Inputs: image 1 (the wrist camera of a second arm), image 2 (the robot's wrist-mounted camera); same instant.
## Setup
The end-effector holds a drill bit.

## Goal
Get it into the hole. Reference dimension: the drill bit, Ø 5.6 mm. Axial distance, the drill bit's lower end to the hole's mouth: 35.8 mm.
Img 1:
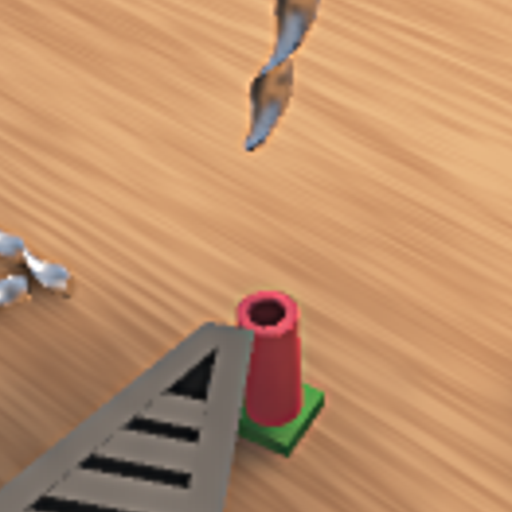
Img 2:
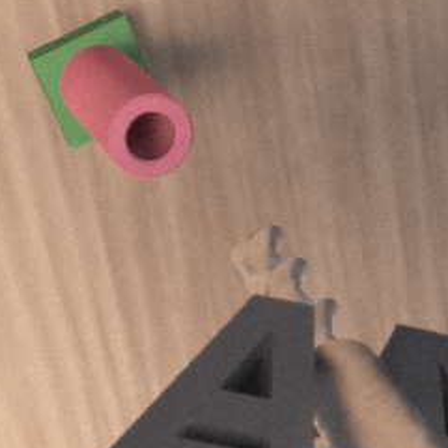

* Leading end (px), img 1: [255, 140]
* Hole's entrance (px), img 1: [267, 311]
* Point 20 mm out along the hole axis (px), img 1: [260, 223]
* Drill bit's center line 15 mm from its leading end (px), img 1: [281, 53]
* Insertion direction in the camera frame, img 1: [0.01, 0.66, 0.75]
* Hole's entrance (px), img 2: [151, 137]
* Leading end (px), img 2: [257, 246]
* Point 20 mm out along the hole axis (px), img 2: [205, 192]
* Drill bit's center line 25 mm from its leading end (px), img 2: [298, 312]
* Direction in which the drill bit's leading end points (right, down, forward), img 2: [-0.06, -0.20, 0.98]
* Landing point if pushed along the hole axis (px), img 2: [151, 137]
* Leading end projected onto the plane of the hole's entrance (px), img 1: [267, 311]

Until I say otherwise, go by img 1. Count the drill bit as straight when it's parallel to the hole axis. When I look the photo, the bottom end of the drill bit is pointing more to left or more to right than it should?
left

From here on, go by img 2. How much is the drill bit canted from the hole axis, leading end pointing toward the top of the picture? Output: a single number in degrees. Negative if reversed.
-10.1
